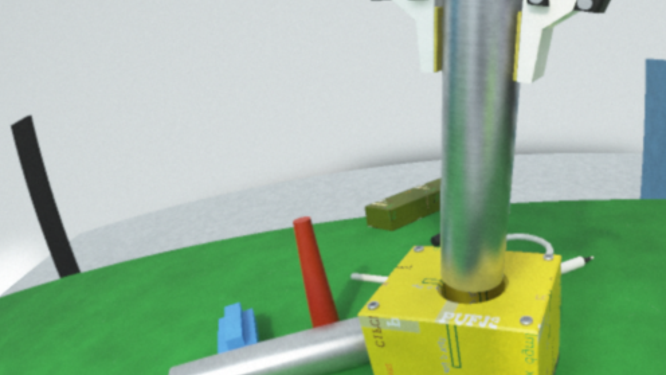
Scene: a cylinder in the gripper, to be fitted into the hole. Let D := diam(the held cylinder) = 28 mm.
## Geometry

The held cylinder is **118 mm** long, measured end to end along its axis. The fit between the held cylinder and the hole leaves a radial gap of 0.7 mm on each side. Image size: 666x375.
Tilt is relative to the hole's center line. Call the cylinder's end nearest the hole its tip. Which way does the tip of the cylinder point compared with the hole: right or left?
Left

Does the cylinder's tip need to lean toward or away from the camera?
It needs to lean toward the camera.
